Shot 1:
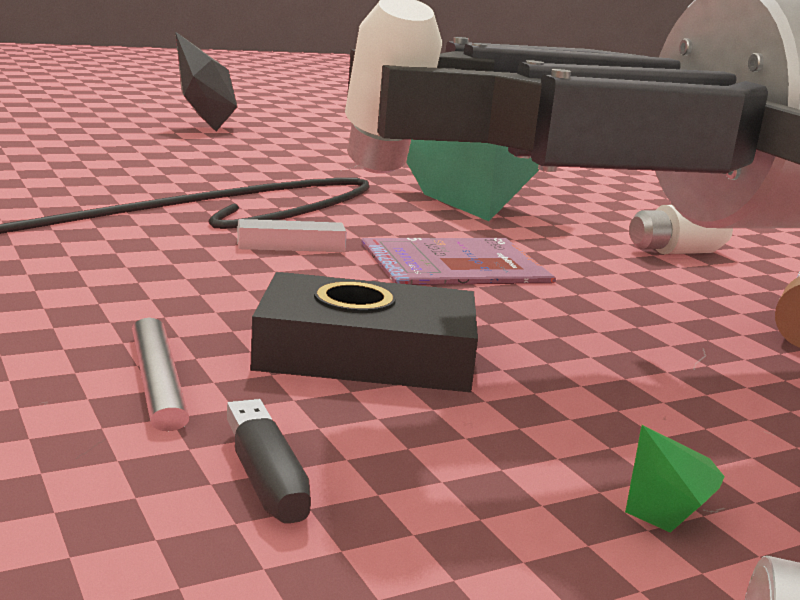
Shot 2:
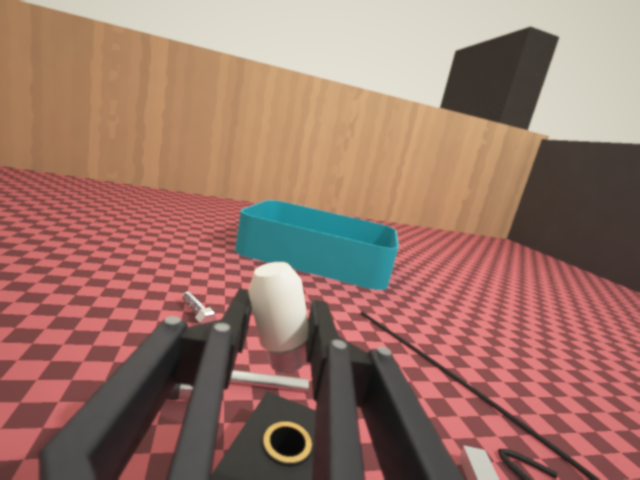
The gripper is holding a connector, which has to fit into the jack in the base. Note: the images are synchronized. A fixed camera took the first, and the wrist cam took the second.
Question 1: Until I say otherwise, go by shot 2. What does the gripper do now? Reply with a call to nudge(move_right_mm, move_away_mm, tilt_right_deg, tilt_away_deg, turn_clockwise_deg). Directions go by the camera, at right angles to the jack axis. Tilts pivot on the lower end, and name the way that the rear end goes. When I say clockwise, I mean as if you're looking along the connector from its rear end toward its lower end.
nudge(5.9, 1.8, 19, 3, 0)
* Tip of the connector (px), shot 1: (375, 162)
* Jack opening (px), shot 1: (355, 294)
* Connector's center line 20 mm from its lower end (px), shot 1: (388, 96)
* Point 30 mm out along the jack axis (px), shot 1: (362, 194)
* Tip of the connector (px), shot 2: (290, 364)
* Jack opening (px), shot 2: (287, 440)
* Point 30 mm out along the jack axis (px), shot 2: (299, 386)
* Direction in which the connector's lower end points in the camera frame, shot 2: [0.14, 0.95, 0.28]
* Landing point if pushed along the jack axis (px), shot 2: (274, 441)
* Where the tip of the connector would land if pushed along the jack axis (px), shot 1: (364, 302)
